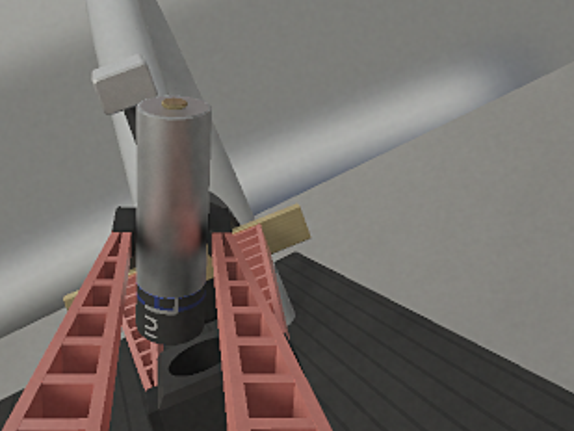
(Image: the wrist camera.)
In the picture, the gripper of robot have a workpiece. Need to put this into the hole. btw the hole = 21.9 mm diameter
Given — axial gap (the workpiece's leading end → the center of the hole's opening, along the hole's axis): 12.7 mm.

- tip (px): x=170, y=323
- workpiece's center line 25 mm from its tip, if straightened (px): x=142, y=246

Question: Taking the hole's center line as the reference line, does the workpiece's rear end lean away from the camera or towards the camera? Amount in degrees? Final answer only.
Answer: 20° towards

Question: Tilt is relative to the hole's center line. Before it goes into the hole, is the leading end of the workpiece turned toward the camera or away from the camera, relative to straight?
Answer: away
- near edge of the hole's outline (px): x=207, y=369
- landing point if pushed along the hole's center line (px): x=184, y=362
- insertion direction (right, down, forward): [0.35, 0.94, -0.01]
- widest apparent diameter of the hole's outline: 72 px
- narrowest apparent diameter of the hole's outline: 28 px

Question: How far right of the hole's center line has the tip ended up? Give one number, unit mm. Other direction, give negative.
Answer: -5.5

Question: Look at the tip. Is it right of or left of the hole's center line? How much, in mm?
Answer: 5.5 mm left
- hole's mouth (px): x=201, y=355
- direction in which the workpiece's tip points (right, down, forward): [-0.03, 0.96, 0.26]
